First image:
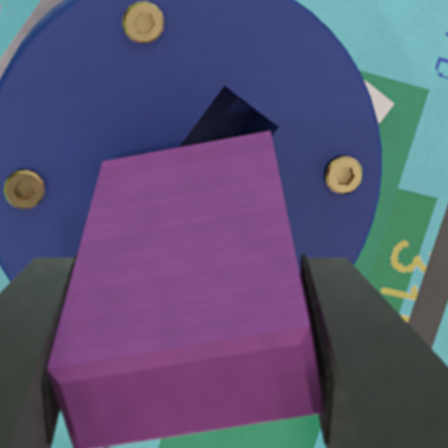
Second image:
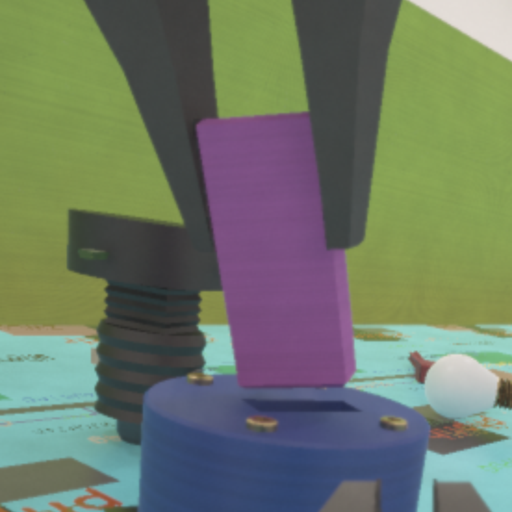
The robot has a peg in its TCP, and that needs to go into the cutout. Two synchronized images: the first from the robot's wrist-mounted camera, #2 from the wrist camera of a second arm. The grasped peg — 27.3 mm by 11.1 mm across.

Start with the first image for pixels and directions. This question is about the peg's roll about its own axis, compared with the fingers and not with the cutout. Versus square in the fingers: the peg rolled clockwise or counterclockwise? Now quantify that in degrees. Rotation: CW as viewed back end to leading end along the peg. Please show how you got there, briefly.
Across its leading end, its midline runs from [118, 188] to [267, 161]
Square in the fingers, that would run from [116, 175] to [268, 175]
So it's rolled about 11° counterclockwise
Answer: 11 degrees counterclockwise
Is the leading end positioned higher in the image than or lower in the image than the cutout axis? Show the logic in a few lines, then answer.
Leading end at [192, 175], cutout at [202, 173]
Gap along the axis ≈ 5.2 mm
Pushed straight in, it lands at [188, 168]
Its miss has a component of 5.3 px up in the image
Scale that way ≈ 5.81 px/mm
Offset = 5.3 / 5.81 = 0.9 mm
Answer: higher
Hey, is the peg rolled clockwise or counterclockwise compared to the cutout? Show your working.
Across its leading end, its midline runs from [118, 188] to [267, 161]
Matched to the cutout, that would run from [147, 229] to [240, 117]
So it's rolled about 41° clockwise
Answer: clockwise
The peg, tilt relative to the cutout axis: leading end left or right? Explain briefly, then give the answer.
Leading end at [192, 175]
50 mm back along its center line: [188, 341]
If it were straight, that would be at [259, 265]
The difference has a component of 67.9 px left
At about 8.78 px/mm, that's 67.9 / 8.78 = 7.7 mm
Its back end leans asin(7.7 / 50) = 9° that way, so its leading end points right
Answer: right
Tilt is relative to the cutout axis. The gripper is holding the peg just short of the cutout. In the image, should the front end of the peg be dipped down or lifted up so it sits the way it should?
down
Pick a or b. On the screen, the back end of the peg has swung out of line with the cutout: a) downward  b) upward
a
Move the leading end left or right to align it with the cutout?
right
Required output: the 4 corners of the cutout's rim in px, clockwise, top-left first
[224, 85], [279, 126], [180, 258], [125, 220]
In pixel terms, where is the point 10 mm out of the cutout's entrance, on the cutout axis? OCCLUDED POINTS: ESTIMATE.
[212, 186]
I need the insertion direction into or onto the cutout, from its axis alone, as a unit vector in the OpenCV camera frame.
[-0.16, -0.26, 0.95]
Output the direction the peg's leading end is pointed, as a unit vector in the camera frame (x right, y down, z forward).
[0.00, -0.44, 0.90]
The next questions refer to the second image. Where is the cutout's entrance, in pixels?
[303, 405]
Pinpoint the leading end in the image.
[299, 382]
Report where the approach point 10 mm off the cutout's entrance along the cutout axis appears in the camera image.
[307, 366]
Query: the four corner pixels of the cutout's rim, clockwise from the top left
[241, 399], [342, 400], [364, 412], [259, 411]
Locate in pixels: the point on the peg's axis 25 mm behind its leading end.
[285, 281]
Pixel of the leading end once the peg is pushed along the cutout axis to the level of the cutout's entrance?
[296, 403]
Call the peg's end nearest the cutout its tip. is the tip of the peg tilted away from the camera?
yes
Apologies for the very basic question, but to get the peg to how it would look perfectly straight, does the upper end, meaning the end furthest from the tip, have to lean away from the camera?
Yes
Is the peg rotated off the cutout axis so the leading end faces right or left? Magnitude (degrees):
13 degrees right
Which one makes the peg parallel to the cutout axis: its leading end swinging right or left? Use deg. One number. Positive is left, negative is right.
13
